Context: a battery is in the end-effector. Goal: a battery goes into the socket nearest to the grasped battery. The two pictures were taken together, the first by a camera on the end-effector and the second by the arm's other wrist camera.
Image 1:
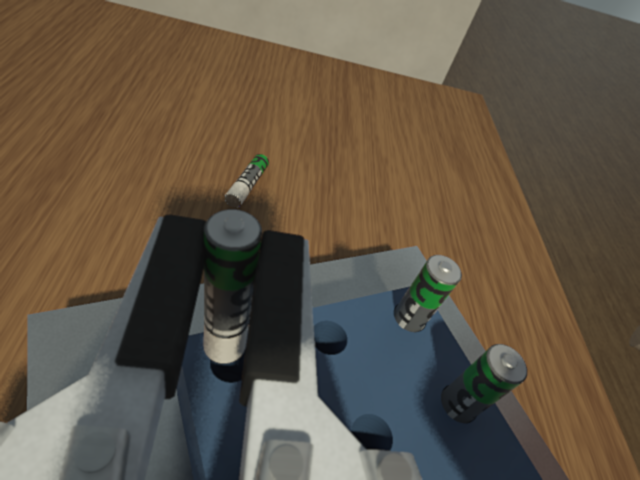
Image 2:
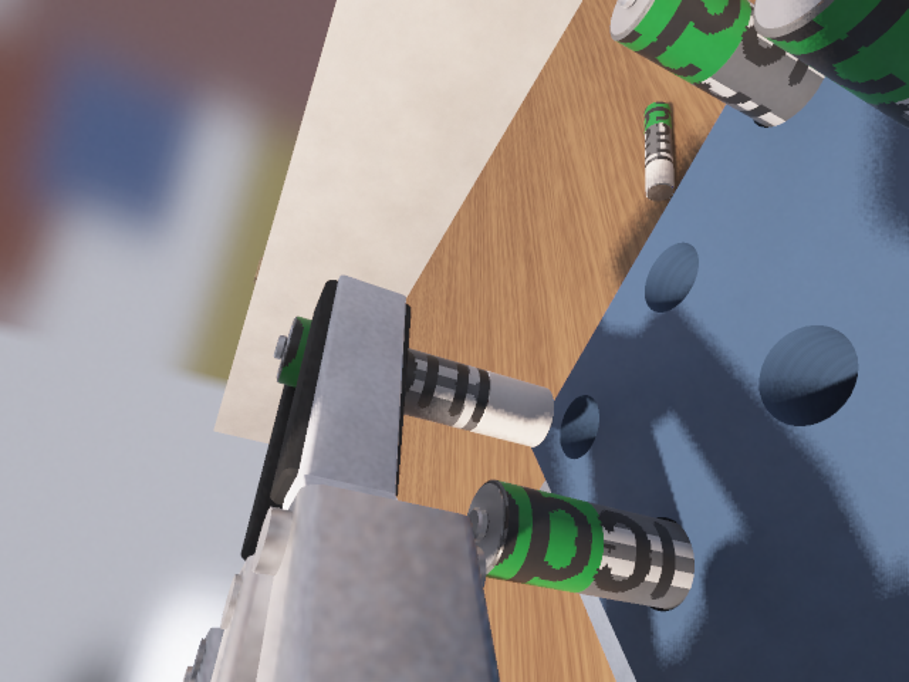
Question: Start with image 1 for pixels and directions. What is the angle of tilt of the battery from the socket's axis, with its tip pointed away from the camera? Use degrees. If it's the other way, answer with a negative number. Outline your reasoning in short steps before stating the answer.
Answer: If it were straight, the battery would be seen about 28° from end-on
It's seen about 29° from end-on
Its back end leans 29 - 28 = 1° away from the camera, so its tip points toward the camera
Final answer: -1

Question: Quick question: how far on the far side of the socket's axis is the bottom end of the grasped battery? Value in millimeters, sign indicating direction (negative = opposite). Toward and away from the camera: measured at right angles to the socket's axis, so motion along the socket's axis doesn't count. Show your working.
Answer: Image 1: tip at (224,344), socket at (231,362)
Image 2: tip at (539,417), socket at (578,426)
Let g be the gap along the axis, d the offset away from image 1's camera, and s the offset to the right in image 1
s ≈ -2.5 mm
In image 1 it looks 4.1 mm out along the axis: 0.44 g + 0.9 d + 0.02 s = 4.1
In image 2 it looks 6.7 mm out along the axis: 0.84 g + 0.34 d - 0.42 s = 6.7
Solving: g = 6.1 mm, d = 1.6 mm
Final answer: 1.6

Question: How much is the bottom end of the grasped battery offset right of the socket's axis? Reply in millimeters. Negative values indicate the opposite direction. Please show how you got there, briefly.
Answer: Tip at (224,344), socket at (231,362)
Gap along the axis ≈ 6.1 mm
Pushed straight in, it lands at (223,355)
Its miss has a component of 9.4 px left
Scale that way ≈ 3.8 px/mm
Offset = 9.4 / 3.8 = 2.5 mm
Final answer: -2.5

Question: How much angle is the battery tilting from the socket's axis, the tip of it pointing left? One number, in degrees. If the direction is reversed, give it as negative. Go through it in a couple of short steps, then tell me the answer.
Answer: Tip at (224,344)
30 mm back along its center line: (230,273)
If it were straight, that would be at (235,275)
The difference has a component of 5.1 px left
At about 4.89 px/mm, that's 5.1 / 4.89 = 1.0 mm
Its back end leans asin(1.0 / 30) = 2° that way, so its tip points right
Final answer: -2
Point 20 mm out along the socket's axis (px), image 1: (238,323)
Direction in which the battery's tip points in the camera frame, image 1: [-0.19, 0.66, 0.72]
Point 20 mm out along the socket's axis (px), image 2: (475,396)
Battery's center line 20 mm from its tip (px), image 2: (432,388)
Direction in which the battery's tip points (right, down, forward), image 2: [0.92, 0.28, 0.29]
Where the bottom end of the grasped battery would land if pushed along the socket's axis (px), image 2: (569,425)

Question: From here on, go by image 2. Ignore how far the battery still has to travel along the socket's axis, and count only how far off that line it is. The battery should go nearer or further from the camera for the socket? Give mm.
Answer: Nearer, 2.9 mm.

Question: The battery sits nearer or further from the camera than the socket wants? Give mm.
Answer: Further, 2.9 mm.
